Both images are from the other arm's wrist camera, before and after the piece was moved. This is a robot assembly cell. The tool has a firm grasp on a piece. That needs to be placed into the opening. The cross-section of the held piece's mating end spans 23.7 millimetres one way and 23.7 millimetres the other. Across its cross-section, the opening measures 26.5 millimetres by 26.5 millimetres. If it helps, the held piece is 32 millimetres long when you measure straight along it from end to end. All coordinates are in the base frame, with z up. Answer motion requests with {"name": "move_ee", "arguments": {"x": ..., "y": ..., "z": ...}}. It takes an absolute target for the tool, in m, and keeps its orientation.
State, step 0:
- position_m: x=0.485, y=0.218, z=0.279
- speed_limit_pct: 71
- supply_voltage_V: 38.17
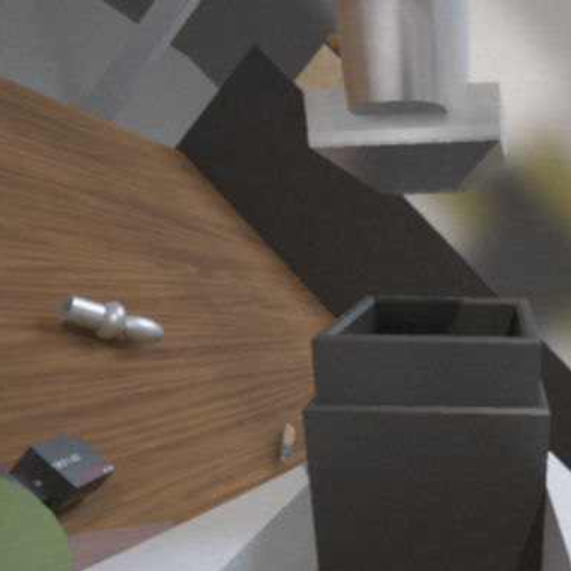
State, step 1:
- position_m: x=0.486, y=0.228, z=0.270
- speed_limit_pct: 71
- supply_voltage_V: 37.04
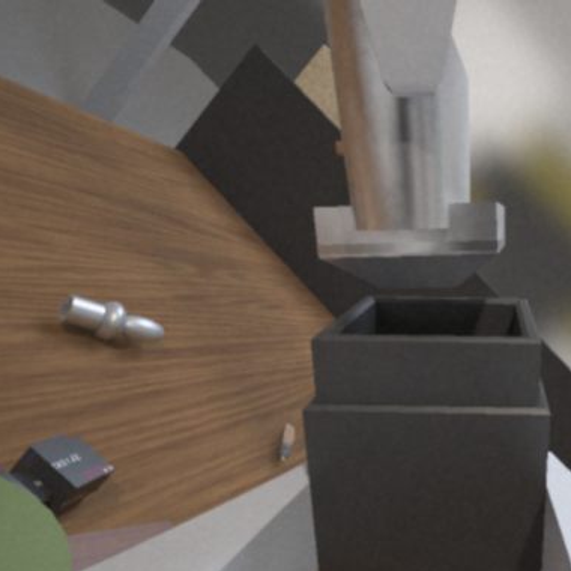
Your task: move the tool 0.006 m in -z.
{"name": "move_ee", "arguments": {"x": 0.486, "y": 0.228, "z": 0.264}}
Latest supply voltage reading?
37.04 V
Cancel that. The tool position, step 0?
x=0.485, y=0.218, z=0.279
